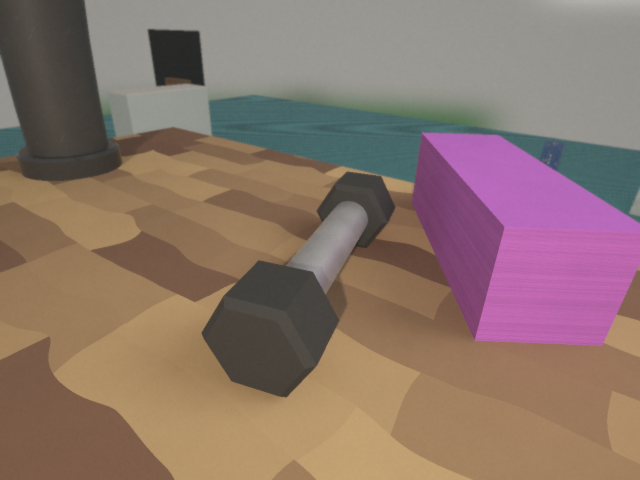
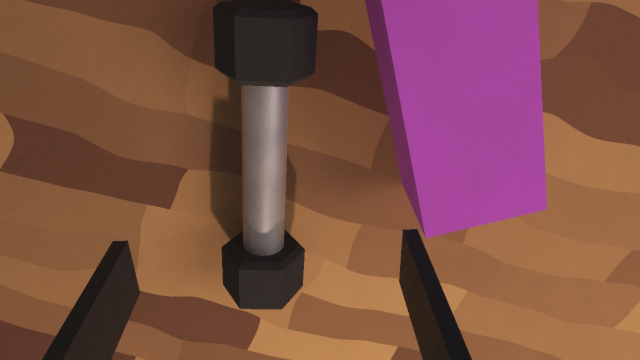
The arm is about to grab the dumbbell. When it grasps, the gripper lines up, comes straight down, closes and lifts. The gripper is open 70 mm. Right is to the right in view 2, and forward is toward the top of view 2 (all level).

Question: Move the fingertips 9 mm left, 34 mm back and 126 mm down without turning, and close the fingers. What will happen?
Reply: It slips out of the fingers as they lift.
